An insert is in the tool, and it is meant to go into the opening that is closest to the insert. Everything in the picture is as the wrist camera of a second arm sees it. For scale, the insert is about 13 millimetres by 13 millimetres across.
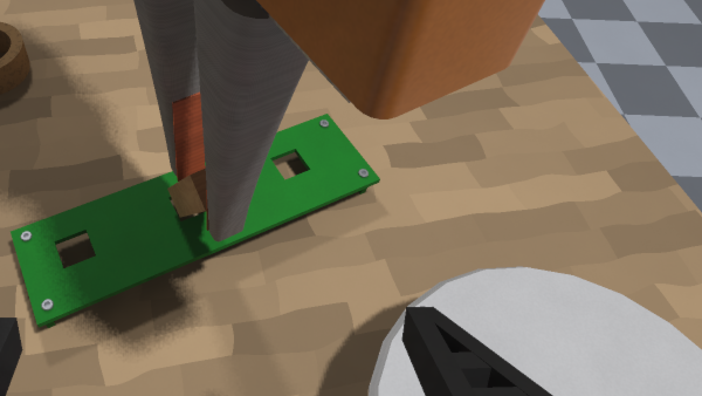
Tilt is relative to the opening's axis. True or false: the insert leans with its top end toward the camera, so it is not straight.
True
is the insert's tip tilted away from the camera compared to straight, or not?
yes
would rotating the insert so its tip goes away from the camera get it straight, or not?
no
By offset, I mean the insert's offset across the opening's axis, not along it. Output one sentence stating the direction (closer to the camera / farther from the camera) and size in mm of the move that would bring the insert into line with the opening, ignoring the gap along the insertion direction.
Move it 0.9 mm farther from the camera.
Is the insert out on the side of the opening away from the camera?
No
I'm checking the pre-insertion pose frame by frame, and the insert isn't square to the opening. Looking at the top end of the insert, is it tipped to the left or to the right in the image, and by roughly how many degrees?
To the right, about 11°
